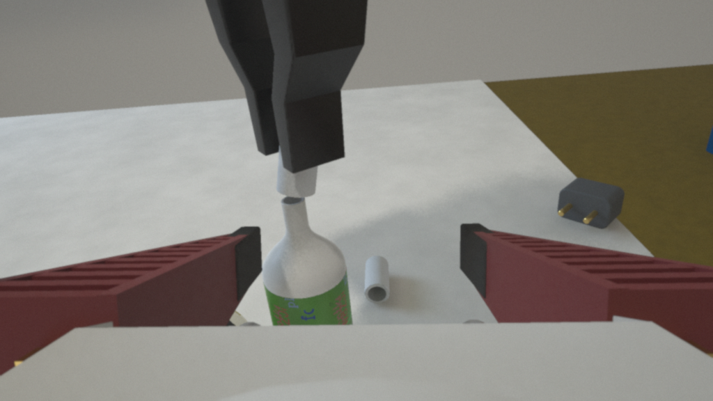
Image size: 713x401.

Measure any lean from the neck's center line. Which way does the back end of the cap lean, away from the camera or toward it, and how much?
Away from the camera, 5 degrees.
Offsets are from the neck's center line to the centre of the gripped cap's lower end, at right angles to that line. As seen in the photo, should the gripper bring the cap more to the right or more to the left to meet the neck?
It should bring it more to the left.
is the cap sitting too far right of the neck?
yes
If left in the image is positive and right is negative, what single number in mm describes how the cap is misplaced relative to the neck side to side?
-1.9 mm
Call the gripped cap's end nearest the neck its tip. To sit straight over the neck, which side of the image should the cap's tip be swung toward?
Right
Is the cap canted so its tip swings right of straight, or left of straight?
Left
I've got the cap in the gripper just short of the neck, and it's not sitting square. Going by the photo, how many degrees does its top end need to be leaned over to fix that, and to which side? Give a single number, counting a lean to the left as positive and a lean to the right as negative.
13°
